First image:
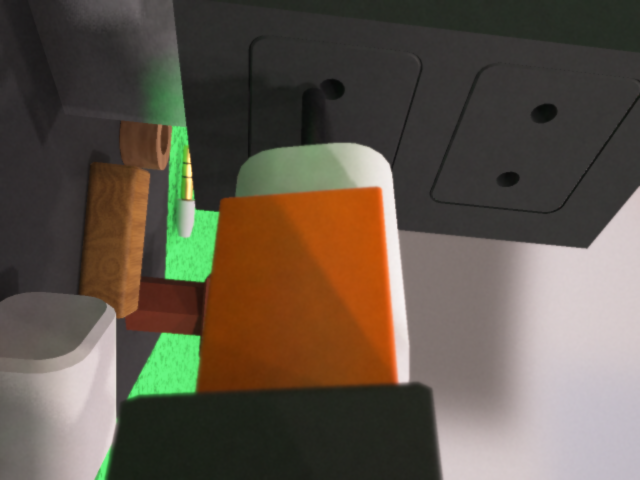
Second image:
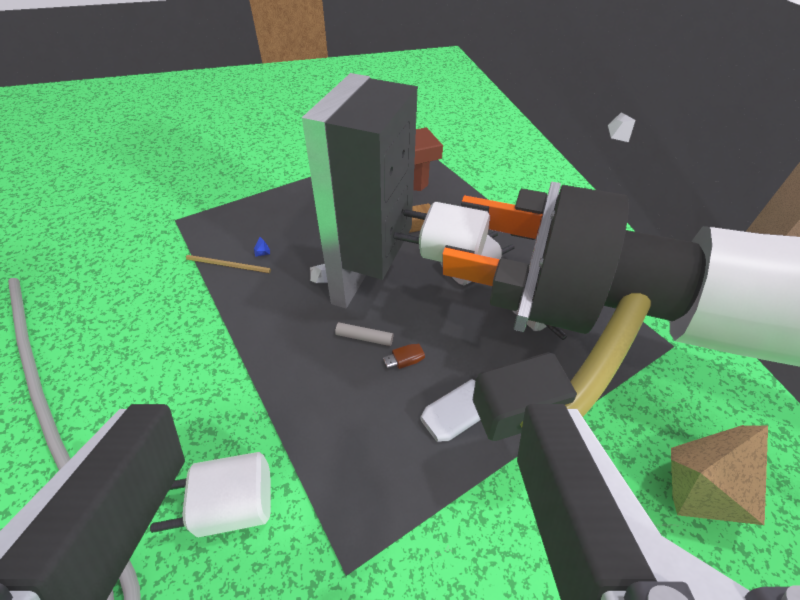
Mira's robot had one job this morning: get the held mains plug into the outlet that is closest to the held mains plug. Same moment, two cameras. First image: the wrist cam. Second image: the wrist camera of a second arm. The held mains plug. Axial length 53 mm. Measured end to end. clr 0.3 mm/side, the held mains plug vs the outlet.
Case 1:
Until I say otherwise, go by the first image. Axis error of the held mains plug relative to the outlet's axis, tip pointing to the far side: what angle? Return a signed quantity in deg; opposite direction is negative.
-0.3
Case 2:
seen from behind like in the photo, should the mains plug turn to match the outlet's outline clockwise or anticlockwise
clockwise
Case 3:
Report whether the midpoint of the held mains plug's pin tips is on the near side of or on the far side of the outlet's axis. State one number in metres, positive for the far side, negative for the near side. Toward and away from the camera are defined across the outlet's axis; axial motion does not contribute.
0.000
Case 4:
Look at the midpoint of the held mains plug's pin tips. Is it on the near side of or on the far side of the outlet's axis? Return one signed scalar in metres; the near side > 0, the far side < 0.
0.000
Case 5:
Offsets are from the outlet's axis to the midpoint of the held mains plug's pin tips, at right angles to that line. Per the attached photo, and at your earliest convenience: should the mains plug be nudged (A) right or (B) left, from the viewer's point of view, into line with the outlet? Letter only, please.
A
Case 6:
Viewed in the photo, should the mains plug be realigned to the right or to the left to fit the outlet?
Right
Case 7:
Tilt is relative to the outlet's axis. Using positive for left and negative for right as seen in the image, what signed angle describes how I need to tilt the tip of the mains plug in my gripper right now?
-2.5°
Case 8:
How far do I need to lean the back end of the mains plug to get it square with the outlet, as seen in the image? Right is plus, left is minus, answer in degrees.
-2.5°
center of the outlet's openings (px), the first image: (325, 126)
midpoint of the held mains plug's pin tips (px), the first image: (319, 132)
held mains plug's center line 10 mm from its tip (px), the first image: (319, 169)
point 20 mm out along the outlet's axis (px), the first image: (321, 202)
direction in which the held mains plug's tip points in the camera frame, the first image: [0.00, -0.81, 0.59]
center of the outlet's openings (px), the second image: (396, 221)
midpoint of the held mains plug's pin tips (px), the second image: (399, 223)
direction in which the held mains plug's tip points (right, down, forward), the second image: [-0.94, -0.24, 0.25]
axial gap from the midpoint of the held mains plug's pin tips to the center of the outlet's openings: 0.002 m
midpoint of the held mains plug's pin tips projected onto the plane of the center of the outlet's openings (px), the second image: (396, 223)
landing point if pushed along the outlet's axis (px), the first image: (320, 126)
